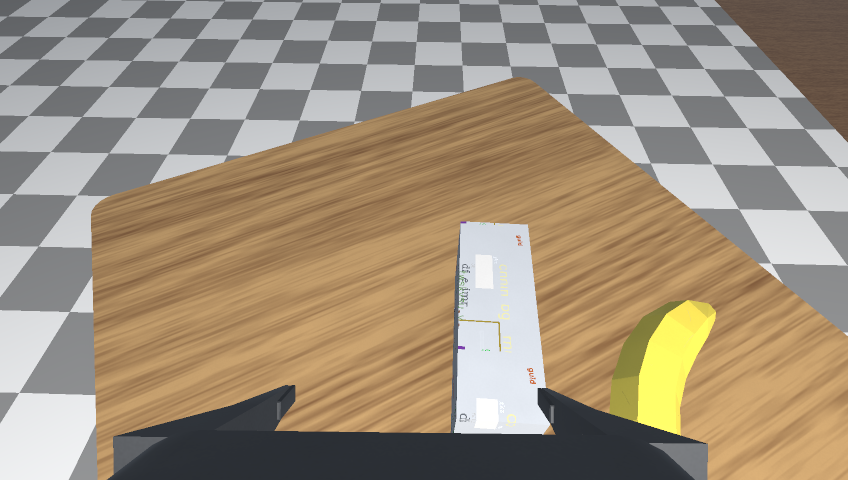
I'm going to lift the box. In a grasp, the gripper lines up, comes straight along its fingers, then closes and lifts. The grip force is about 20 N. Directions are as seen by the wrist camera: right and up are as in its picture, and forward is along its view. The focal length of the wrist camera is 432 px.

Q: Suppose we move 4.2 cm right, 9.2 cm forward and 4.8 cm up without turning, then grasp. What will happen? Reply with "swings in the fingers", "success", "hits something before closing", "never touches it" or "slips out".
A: success
